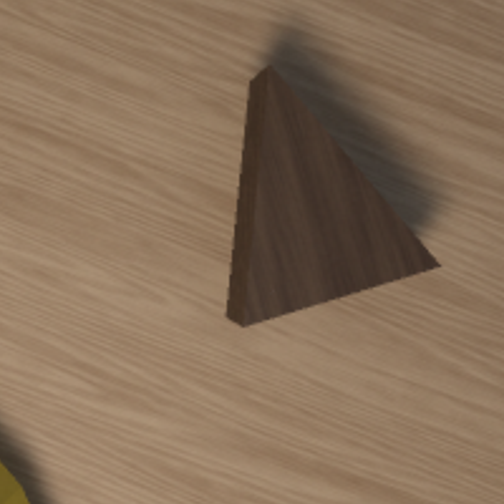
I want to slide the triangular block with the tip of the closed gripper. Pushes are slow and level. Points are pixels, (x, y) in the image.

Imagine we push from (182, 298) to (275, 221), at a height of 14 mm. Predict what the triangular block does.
It slides along with almost no turn.
